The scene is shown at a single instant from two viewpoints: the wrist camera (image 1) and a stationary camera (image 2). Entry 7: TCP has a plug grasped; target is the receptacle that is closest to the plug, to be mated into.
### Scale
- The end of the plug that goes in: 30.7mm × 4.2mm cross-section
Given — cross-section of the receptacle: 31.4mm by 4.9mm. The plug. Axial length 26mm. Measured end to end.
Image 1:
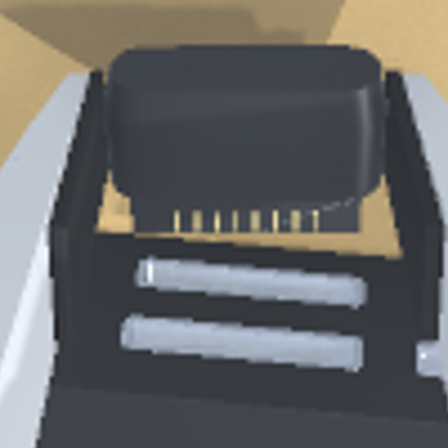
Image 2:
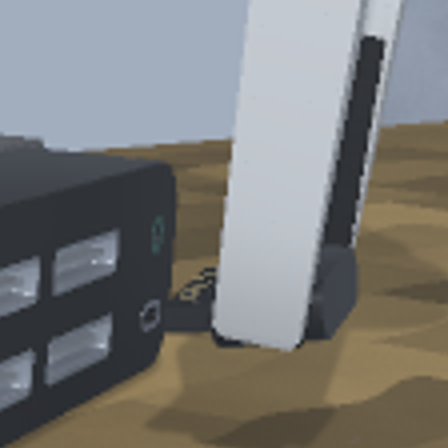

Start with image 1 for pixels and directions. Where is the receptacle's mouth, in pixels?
[242, 342]

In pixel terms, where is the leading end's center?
[246, 223]

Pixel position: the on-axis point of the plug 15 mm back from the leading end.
[245, 137]

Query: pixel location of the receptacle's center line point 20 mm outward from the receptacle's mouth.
[249, 221]

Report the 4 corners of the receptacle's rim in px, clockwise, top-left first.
[133, 321], [355, 341], [354, 363], [127, 342]

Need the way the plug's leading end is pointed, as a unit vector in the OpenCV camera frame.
[0.01, 0.78, 0.63]

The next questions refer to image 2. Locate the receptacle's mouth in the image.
[86, 261]

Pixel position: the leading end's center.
[183, 300]

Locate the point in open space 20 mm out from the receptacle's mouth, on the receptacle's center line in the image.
[204, 275]

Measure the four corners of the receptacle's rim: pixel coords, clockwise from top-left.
[57, 257], [116, 236], [114, 265], [55, 288]

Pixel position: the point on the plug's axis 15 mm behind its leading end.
[273, 295]

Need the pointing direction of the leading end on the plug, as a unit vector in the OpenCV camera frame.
[-0.97, 0.07, 0.23]

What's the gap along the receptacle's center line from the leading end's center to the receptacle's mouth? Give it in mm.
16.7 mm

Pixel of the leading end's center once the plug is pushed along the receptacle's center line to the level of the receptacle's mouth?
[86, 288]

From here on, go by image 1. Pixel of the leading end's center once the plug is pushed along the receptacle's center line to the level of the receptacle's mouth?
[240, 321]

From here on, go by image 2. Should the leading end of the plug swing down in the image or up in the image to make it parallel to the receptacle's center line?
up

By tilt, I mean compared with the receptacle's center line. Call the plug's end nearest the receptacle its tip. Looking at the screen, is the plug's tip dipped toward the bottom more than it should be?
Yes

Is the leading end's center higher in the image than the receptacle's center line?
no

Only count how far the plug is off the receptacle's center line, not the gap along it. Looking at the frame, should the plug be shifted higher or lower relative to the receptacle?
Higher

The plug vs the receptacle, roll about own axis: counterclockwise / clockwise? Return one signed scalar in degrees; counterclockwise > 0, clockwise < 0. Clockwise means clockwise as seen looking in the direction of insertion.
5

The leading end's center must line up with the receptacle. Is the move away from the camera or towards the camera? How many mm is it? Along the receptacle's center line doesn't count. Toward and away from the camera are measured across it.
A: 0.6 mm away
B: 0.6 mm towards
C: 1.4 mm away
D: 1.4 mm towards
D

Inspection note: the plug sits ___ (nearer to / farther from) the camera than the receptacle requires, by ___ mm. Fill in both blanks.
Farther from, 1.4 mm

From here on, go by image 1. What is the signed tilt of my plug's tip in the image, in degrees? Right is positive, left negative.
3°

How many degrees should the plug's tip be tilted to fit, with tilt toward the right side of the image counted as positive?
-3°
